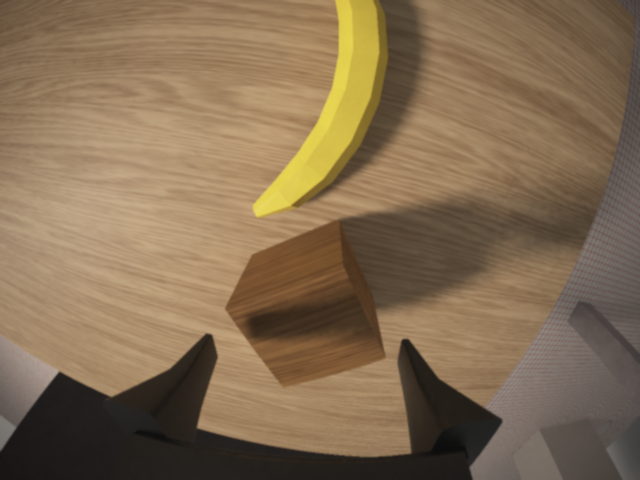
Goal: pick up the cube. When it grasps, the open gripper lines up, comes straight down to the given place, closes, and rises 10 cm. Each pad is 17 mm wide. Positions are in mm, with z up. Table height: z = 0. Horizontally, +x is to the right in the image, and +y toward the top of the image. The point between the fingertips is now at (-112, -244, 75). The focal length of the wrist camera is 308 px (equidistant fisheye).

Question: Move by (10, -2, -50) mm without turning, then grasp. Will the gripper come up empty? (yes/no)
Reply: yes

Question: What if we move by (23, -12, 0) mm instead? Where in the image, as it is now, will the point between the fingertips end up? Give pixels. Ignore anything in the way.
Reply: (351, 368)

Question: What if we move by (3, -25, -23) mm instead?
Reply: (314, 355)
